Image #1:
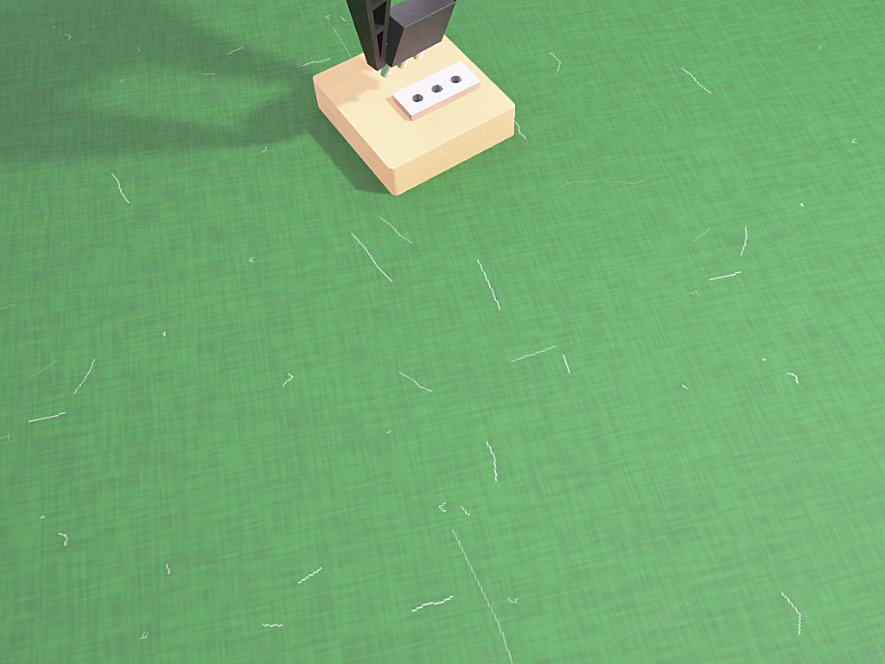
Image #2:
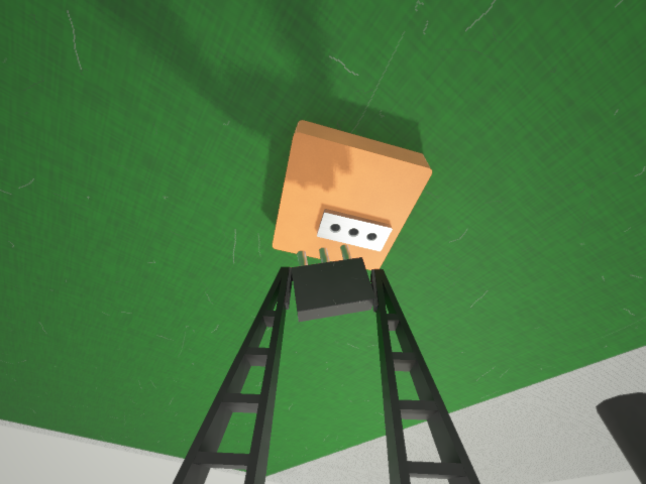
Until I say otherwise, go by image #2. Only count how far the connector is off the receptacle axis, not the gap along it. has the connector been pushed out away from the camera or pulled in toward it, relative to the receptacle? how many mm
pulled in toward the camera, 6.4 mm
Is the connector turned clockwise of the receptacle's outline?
No.
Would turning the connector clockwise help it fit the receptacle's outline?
Yes.
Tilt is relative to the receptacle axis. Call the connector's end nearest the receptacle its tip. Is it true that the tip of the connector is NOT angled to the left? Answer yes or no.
no
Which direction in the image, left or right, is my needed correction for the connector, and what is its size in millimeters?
Right, 18.1 mm
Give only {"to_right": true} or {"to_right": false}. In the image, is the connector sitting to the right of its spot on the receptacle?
{"to_right": false}
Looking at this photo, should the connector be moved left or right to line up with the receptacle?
It should be moved right.
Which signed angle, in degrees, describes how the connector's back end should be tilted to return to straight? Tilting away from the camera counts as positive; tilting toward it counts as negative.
-14°
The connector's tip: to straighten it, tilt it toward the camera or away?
Away, by 14°.
